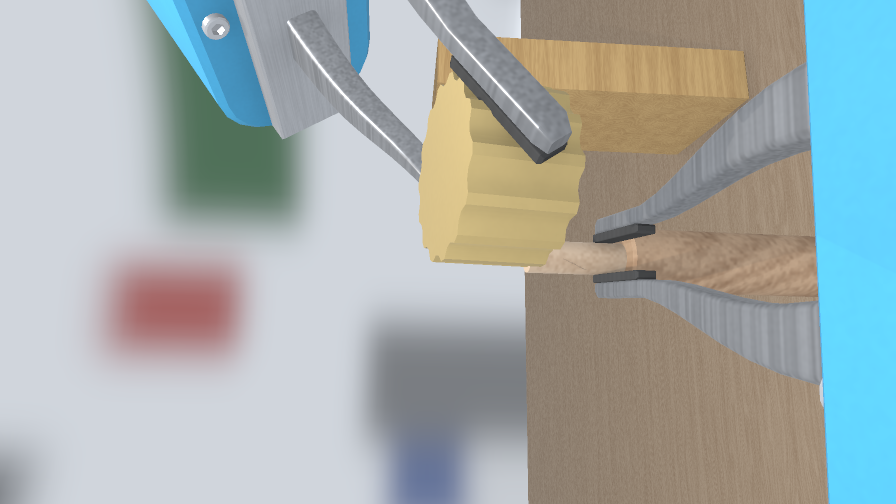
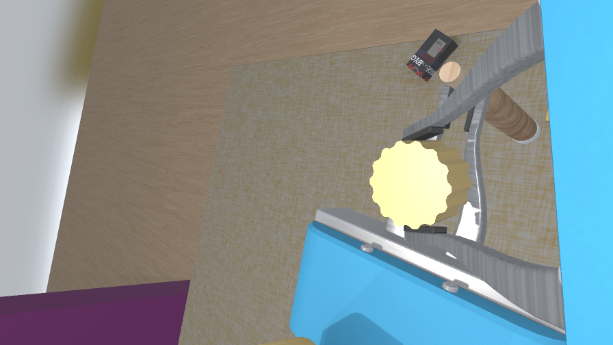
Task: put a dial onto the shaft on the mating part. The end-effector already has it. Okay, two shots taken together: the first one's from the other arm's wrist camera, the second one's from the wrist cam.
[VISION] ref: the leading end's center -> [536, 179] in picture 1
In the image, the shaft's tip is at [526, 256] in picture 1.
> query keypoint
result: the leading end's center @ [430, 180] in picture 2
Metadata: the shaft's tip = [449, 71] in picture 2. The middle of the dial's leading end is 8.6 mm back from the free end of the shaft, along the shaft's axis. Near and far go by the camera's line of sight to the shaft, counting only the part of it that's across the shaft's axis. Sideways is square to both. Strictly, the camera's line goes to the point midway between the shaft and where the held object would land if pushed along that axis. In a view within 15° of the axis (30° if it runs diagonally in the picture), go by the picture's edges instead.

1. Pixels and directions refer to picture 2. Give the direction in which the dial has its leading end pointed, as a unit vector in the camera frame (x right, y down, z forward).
[0.71, -0.08, 0.70]
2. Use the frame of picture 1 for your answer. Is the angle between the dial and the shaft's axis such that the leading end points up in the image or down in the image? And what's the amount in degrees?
2° down
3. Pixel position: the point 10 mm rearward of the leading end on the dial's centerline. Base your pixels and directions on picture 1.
[470, 172]
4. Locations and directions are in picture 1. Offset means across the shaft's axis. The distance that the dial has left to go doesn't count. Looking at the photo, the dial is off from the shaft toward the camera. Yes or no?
Yes
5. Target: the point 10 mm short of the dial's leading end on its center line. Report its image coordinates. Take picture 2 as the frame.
[414, 183]
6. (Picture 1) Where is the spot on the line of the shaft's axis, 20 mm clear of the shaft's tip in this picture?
[432, 253]
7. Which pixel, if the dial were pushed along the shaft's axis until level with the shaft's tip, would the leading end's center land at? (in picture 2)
[441, 182]
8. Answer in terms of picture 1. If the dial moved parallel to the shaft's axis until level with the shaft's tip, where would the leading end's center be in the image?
[594, 182]
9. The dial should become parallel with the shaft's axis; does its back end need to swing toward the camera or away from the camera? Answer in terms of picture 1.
away
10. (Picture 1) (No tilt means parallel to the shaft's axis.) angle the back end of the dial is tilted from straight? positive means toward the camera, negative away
+10°
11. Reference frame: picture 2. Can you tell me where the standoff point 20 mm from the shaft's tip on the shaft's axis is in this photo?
[423, 51]
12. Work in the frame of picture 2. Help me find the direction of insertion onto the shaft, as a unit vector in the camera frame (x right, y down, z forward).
[0.68, 0.09, 0.72]
